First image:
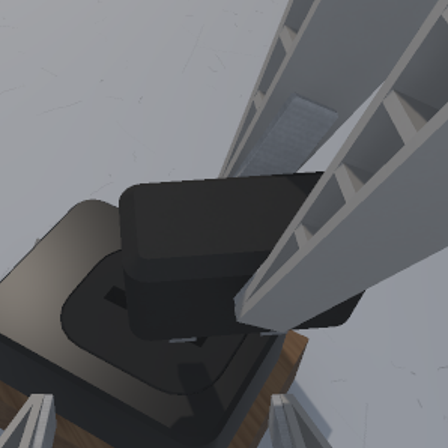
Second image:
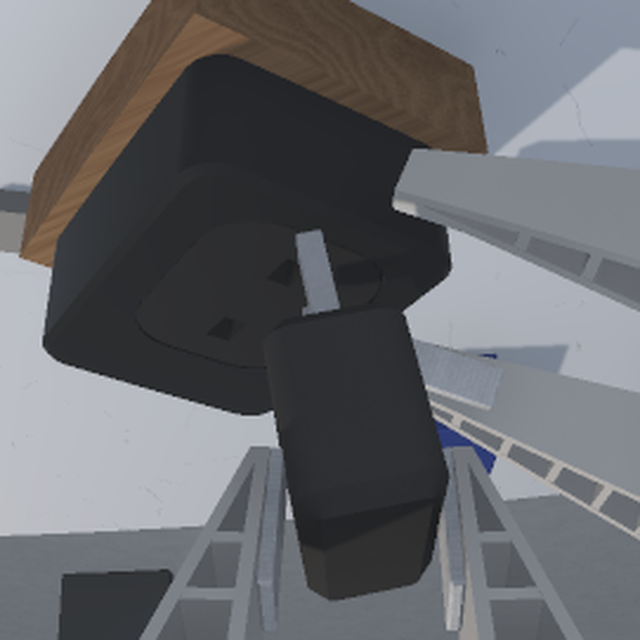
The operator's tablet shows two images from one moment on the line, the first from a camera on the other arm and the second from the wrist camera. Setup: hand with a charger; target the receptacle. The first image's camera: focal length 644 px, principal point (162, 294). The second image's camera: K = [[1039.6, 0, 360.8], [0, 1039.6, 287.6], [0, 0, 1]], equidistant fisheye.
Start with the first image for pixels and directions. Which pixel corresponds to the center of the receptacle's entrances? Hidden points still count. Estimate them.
(155, 315)
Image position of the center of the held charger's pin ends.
(227, 331)
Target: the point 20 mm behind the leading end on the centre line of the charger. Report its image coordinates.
(235, 292)
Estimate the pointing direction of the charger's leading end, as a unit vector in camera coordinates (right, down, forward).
[0.00, 0.46, 0.89]
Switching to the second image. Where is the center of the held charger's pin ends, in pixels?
(311, 279)
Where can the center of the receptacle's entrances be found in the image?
(255, 302)
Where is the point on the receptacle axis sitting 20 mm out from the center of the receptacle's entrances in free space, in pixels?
(255, 397)
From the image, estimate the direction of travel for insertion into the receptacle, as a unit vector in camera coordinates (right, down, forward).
[-0.05, -0.83, 0.56]
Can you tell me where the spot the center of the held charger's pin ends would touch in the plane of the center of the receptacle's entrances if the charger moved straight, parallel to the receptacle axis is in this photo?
(310, 247)
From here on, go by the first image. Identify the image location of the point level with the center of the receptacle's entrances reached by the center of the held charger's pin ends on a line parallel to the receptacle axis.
(224, 346)
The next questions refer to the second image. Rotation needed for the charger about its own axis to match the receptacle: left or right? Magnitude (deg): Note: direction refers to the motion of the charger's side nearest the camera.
right, 36 deg
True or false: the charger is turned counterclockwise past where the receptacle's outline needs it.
True
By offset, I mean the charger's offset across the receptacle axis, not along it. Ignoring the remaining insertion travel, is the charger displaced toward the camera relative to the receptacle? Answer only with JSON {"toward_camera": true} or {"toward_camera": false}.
{"toward_camera": true}
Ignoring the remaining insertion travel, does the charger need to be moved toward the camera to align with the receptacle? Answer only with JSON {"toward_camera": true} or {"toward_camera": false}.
{"toward_camera": false}
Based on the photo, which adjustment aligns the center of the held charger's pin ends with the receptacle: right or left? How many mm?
left, 9.7 mm
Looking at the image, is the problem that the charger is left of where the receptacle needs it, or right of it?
It's right of it.
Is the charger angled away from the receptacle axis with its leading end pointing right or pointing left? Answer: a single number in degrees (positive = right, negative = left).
-10
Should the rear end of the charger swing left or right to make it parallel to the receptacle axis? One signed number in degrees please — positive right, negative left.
-10
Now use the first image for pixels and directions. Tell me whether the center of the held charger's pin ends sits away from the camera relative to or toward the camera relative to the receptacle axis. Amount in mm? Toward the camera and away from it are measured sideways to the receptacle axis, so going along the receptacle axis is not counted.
toward, 7.5 mm
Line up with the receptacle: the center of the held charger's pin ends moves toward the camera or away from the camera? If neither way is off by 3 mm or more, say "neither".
away
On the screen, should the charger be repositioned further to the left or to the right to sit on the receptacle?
It should be repositioned further to the left.
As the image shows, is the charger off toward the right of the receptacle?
Yes
